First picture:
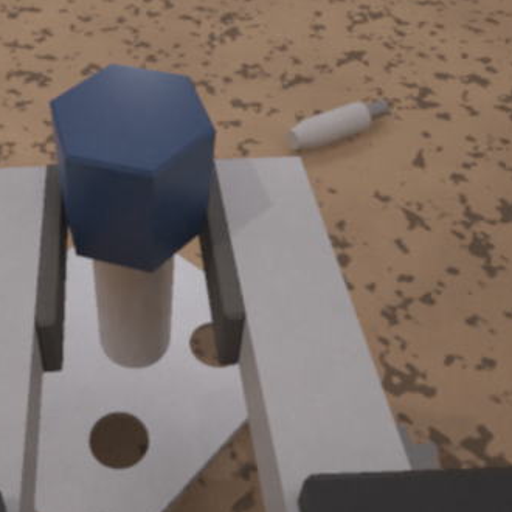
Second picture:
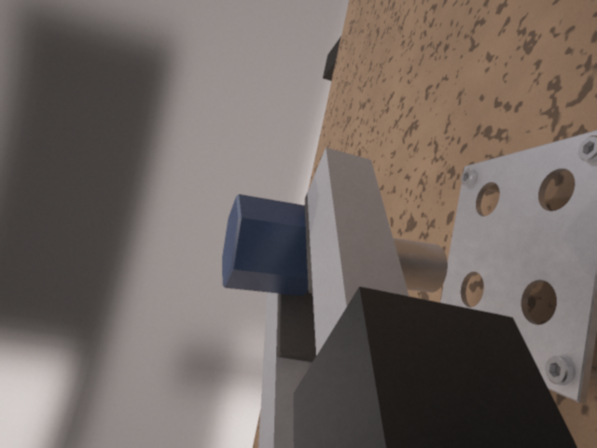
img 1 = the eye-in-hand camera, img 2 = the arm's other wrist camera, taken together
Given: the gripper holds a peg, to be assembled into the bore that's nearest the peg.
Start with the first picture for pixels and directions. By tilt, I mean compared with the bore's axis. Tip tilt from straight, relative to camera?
6° away from the camera.

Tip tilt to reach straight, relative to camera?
6° toward the camera.

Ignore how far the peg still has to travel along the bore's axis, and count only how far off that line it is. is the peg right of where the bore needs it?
yes
